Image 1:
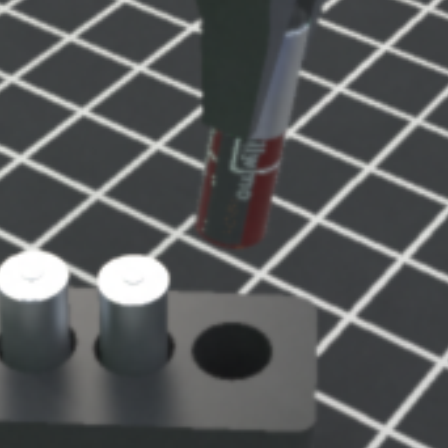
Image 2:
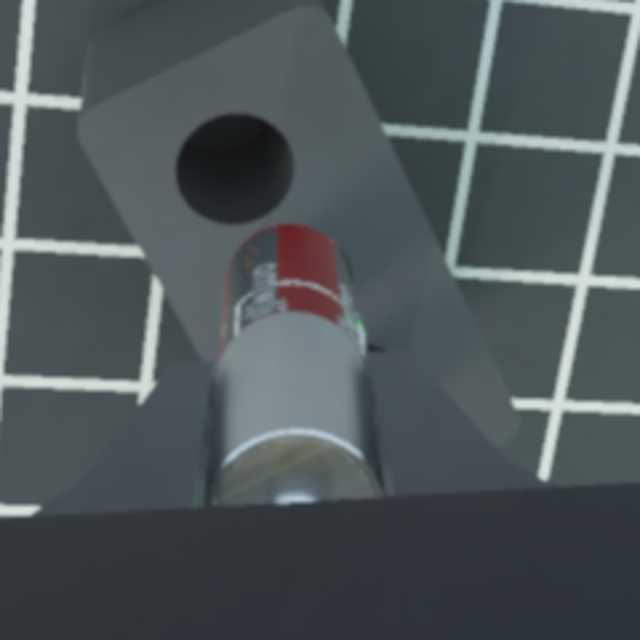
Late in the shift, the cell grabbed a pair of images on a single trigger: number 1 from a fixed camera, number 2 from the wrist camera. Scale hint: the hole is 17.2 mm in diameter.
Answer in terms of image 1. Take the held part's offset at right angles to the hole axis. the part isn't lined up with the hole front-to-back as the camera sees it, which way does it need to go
back, away from the camera
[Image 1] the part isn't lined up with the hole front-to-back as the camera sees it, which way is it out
forward, toward the camera
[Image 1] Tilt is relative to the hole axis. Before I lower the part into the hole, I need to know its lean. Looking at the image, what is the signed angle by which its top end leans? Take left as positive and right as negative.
-8°
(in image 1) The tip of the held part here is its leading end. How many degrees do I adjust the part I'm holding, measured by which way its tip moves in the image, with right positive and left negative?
8°
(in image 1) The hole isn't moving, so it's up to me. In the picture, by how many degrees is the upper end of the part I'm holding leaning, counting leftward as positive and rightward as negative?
-8°
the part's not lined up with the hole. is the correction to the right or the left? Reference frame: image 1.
to the right
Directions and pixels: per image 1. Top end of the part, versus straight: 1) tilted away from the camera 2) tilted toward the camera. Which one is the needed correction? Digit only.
2
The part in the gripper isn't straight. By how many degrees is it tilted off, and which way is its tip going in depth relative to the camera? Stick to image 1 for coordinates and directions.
3°, tip toward the camera
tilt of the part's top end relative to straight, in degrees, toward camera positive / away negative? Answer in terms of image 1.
-3°
